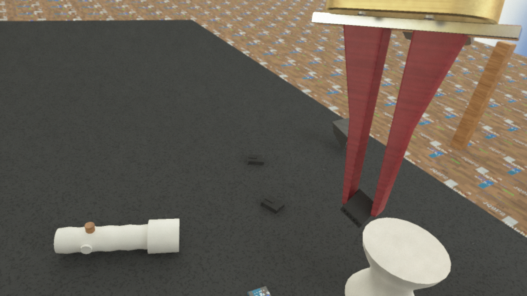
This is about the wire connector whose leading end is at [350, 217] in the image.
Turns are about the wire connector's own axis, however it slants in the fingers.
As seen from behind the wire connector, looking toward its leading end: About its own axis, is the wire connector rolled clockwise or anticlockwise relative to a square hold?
Anticlockwise
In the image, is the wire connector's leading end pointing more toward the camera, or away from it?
Toward
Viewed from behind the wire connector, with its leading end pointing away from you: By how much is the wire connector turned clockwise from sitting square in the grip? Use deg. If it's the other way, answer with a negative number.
-28
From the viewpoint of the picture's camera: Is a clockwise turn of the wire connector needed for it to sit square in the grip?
No
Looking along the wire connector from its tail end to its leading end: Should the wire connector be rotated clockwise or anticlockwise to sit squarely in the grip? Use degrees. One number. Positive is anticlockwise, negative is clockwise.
-28
